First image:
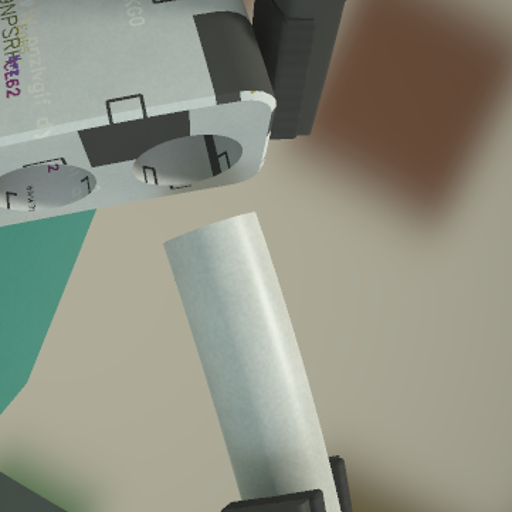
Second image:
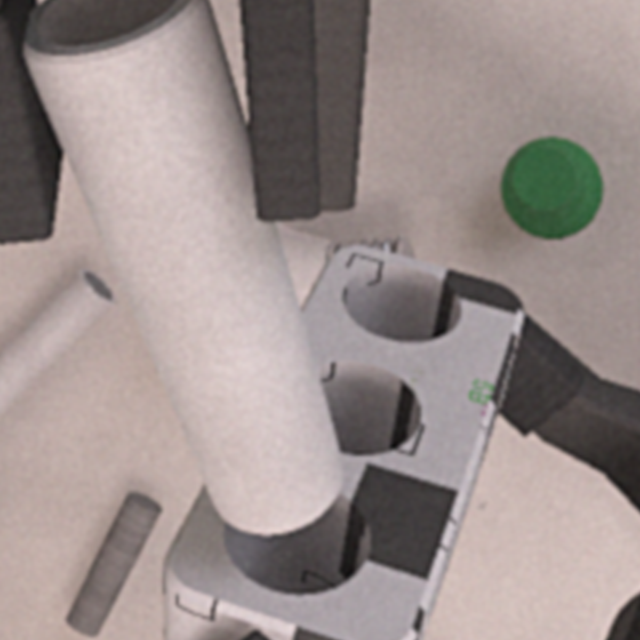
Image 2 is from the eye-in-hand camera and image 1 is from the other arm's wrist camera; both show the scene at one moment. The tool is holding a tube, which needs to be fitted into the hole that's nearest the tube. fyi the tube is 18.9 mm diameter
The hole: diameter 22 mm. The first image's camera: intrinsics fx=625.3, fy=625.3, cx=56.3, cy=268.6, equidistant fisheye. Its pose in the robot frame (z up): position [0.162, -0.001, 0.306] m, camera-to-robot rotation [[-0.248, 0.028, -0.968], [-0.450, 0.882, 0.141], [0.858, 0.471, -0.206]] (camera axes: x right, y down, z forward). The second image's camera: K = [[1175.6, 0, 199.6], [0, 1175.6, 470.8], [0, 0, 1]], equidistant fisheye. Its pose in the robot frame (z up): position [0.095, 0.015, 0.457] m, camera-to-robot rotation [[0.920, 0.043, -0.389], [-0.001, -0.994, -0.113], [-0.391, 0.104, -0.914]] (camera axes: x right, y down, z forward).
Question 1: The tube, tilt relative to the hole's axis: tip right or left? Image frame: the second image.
right
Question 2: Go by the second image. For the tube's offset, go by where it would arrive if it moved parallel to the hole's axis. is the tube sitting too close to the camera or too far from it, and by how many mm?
too close to the camera, 0.8 mm
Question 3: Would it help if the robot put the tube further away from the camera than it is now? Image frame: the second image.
Yes
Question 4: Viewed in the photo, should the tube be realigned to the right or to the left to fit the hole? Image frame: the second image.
Right
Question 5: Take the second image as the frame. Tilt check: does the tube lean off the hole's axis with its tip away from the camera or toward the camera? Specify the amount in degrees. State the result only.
away, 5°
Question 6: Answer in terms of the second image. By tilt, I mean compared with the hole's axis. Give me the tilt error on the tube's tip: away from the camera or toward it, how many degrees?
Away from the camera, 5°
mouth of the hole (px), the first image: [187, 161]
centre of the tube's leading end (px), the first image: [209, 228]
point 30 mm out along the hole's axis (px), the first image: [217, 312]
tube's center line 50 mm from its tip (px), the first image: [282, 470]
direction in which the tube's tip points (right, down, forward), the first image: [-0.30, -0.95, 0.08]
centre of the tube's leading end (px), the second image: [276, 478]
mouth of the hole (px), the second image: [297, 535]
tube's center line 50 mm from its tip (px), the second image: [179, 201]
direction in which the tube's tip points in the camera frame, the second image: [0.26, 0.61, 0.75]
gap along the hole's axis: 13.0 mm
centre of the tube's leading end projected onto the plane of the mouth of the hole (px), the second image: [271, 536]
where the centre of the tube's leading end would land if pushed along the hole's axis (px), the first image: [196, 167]
